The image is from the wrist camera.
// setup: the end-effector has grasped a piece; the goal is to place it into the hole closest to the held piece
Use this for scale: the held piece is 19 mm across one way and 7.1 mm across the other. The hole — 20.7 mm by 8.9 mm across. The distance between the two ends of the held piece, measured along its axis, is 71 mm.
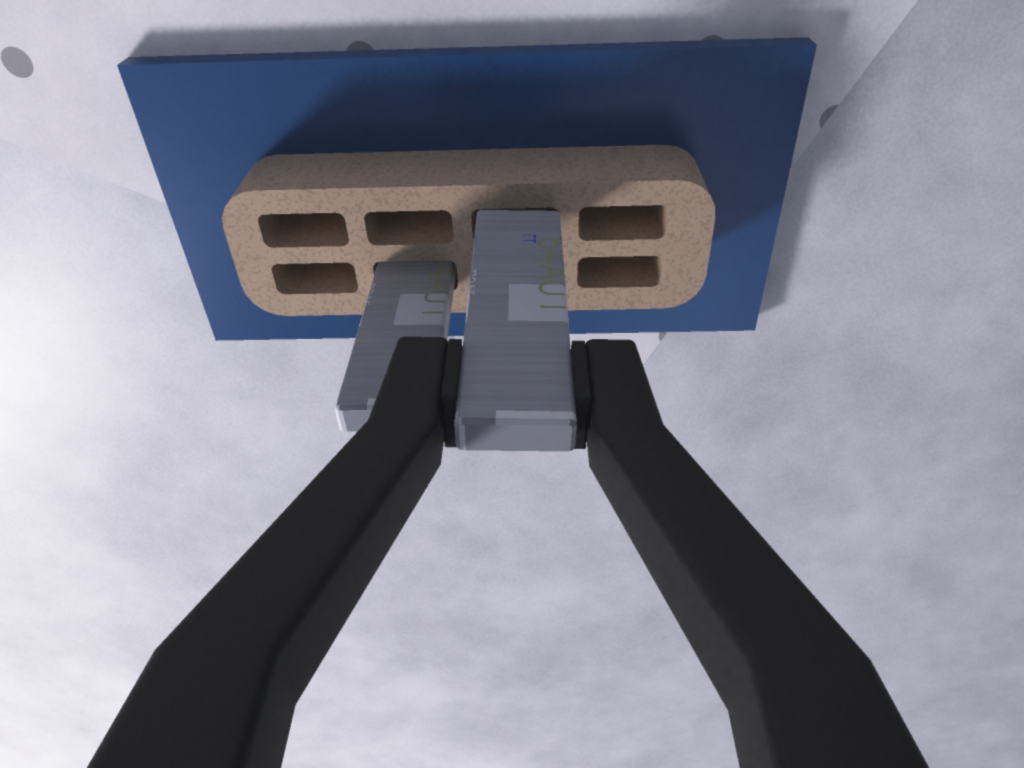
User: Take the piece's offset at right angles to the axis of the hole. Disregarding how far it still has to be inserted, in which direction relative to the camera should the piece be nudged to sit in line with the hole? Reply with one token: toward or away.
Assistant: away
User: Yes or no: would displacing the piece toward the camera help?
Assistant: No
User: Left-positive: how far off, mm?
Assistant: -1 mm
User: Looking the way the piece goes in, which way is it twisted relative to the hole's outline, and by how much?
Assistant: Clockwise, 2°
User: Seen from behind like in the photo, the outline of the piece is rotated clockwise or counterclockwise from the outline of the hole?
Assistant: clockwise
